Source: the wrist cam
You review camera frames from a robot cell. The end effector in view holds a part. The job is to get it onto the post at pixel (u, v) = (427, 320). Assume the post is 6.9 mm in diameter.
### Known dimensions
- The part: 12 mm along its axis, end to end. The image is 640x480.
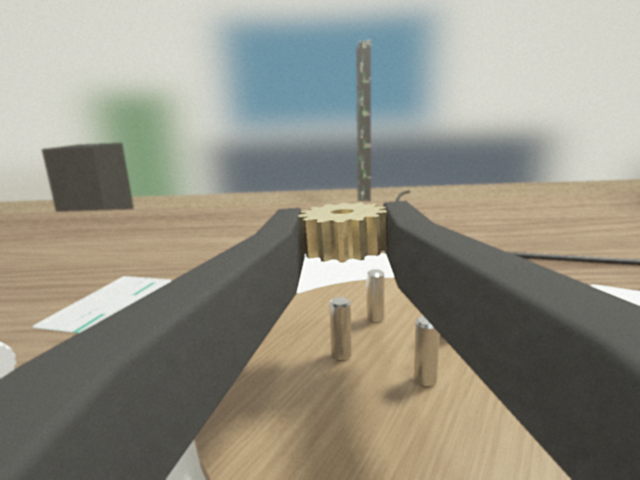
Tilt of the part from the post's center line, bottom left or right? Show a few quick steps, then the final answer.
Bottom at (344, 248)
10 mm back along its center line: (342, 216)
If it were straight, that would be at (343, 216)
The difference has a component of 1.3 px left
At about 3.36 px/mm, that's 1.3 / 3.36 = 0.4 mm
Its back end leans asin(0.4 / 10) = 2° that way, so its bottom points right
So: right

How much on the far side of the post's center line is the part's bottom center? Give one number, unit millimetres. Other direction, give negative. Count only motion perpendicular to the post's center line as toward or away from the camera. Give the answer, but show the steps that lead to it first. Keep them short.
Bottom at (344, 248), post at (427, 320)
Gap along the axis ≈ 18.2 mm
Pushed straight on, it lands at (345, 303)
Its miss has a component of 13.8 px away from the camera
Scale that way ≈ 1.53 px/mm
Offset = 13.8 / 1.53 = 9.0 mm
So: 9.0
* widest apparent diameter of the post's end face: 19 px
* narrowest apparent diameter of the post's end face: 9 px
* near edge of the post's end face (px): (428, 324)
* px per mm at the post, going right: 3.6
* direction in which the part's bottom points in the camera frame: [0.07, 0.96, 0.27]
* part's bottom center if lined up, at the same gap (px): (430, 260)
